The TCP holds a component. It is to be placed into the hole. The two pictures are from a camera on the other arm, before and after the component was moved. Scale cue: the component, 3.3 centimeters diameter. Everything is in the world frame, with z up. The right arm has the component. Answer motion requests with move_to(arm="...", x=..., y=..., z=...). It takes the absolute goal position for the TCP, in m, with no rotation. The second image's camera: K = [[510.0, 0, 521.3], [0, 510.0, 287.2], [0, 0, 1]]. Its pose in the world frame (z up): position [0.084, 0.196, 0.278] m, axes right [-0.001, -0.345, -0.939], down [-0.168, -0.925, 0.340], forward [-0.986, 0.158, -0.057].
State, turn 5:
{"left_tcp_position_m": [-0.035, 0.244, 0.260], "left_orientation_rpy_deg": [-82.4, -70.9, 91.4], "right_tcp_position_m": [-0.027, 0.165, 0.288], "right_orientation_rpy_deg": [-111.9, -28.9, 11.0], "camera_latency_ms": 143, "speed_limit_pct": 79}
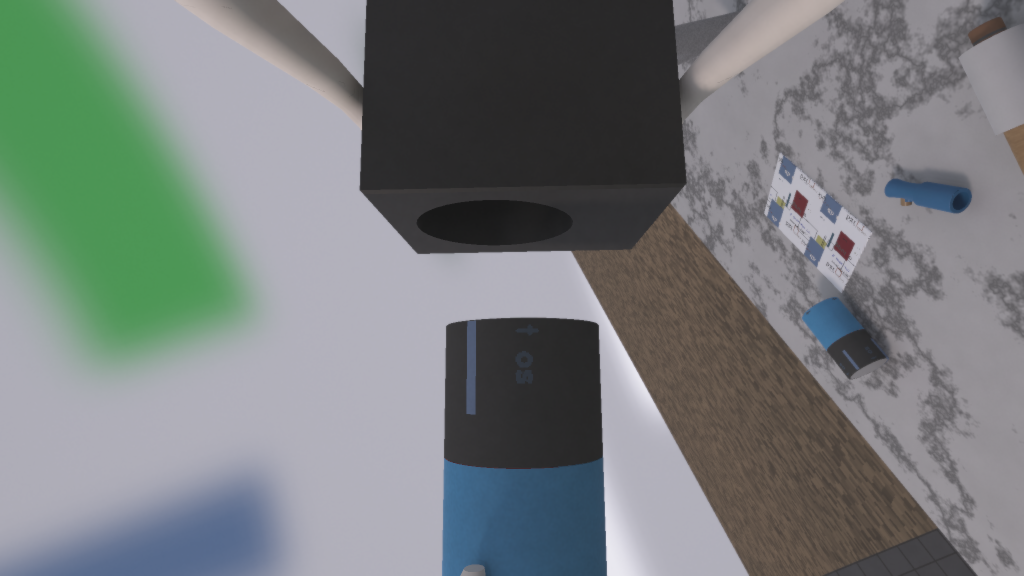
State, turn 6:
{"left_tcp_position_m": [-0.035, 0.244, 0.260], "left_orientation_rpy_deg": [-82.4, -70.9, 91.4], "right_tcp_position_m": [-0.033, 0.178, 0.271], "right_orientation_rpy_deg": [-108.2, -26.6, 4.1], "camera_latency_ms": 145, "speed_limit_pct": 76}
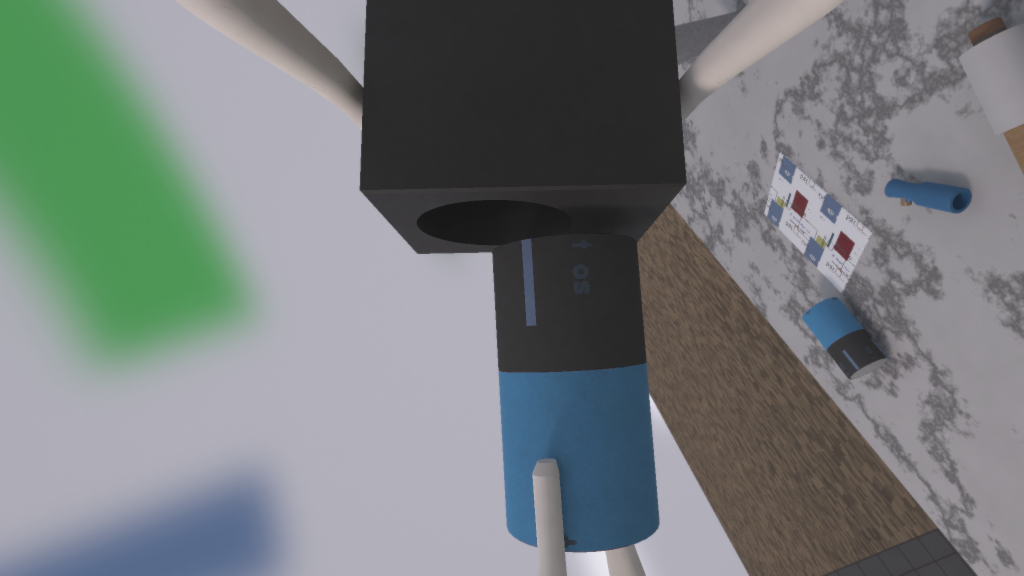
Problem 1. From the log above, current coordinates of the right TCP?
[-0.033, 0.178, 0.271]
